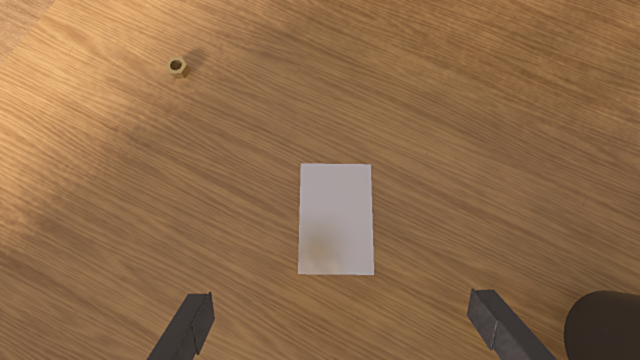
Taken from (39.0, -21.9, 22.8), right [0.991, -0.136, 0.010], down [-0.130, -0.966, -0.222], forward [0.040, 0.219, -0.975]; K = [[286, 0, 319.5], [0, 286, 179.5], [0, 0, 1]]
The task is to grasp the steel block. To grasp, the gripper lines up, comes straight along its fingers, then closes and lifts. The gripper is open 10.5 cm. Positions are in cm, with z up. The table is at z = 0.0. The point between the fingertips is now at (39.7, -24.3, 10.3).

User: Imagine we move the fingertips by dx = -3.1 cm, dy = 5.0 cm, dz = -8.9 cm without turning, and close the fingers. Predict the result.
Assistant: A finger hits the steel block on the way in.

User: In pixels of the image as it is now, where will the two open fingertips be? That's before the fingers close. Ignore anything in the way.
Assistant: (210, 215) and (350, 214)

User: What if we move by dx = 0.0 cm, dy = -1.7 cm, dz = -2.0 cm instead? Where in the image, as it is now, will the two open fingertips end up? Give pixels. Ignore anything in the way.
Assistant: (230, 335) and (455, 331)

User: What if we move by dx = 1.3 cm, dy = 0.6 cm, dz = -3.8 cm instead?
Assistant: (261, 274) and (452, 272)
